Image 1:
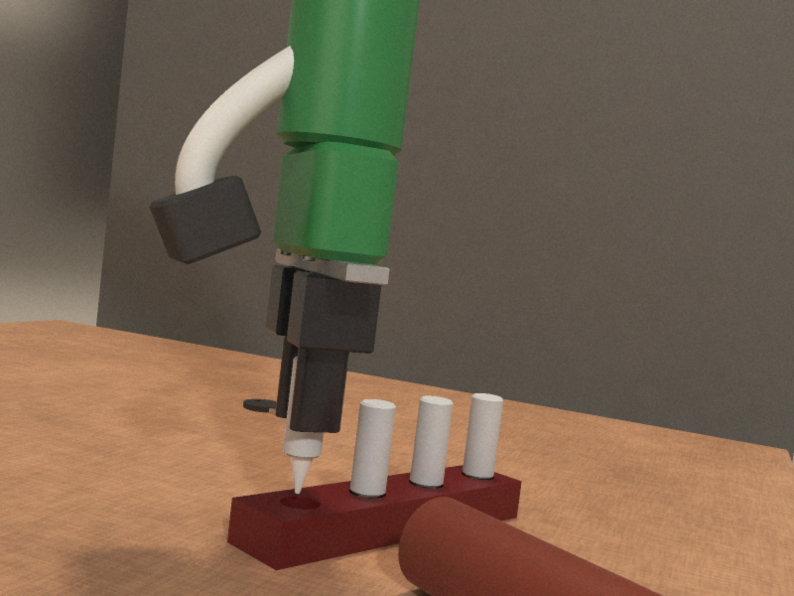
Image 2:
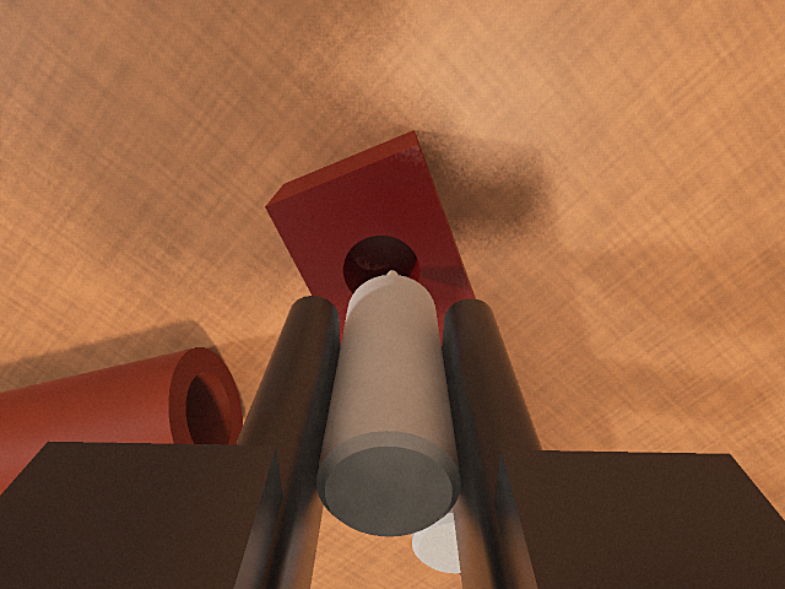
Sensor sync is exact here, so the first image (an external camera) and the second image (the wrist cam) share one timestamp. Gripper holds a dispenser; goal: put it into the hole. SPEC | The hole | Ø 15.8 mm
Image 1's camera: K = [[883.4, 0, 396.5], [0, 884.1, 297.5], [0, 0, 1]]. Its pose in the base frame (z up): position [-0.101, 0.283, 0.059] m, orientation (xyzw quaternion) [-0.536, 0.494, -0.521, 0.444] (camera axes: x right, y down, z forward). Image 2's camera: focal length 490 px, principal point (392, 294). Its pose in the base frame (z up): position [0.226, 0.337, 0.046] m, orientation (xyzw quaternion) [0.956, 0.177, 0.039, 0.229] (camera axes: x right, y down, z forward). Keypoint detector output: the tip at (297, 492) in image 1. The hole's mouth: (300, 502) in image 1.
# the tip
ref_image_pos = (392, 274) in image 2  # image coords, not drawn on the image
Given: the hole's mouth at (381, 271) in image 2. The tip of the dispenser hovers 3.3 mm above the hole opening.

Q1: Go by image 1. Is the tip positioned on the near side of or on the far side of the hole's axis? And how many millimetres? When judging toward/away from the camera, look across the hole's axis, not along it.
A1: Far side, 1.9 mm
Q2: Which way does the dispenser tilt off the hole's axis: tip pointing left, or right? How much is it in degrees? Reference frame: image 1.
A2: 0°
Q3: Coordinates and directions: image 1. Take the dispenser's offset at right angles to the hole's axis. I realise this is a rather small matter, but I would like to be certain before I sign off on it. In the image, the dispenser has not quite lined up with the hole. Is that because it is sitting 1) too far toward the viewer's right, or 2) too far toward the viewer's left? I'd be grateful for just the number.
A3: 2
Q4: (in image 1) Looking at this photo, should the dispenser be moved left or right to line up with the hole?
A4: It should be moved right.
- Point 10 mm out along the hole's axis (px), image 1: (303, 477)
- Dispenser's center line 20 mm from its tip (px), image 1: (303, 442)
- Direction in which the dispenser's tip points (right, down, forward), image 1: [-0.12, 0.99, 0.06]
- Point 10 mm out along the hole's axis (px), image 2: (379, 293)
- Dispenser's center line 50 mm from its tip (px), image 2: (388, 468)
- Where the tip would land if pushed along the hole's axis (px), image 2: (392, 268)
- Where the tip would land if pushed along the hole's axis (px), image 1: (296, 500)
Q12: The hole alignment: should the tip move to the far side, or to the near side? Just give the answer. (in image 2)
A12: Far side
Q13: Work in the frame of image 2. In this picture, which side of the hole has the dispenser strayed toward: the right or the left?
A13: It has strayed toward the right.
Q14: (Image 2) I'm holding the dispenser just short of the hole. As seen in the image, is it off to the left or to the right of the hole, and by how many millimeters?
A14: To the right, 2.2 mm
